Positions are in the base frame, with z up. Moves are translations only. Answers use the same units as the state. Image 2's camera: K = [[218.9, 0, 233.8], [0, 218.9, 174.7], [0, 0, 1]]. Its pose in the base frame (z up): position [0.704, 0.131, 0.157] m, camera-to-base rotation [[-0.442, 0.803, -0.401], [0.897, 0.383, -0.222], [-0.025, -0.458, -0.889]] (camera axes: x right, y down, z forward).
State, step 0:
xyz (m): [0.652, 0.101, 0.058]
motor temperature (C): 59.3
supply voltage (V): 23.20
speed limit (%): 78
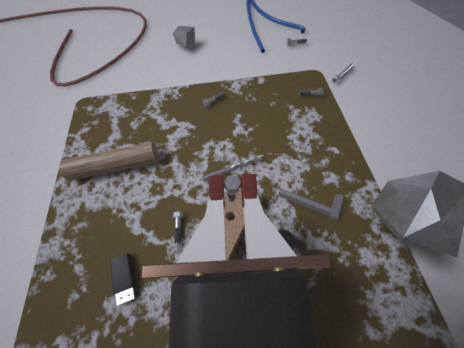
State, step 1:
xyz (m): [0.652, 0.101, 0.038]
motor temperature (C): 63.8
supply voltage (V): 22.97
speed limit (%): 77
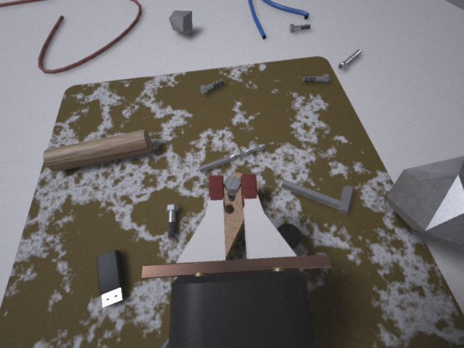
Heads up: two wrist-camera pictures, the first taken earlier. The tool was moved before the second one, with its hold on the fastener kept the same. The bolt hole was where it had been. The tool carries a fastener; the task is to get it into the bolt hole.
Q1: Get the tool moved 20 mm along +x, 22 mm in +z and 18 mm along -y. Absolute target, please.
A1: [0.672, 0.083, 0.060]
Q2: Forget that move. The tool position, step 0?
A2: [0.652, 0.101, 0.058]
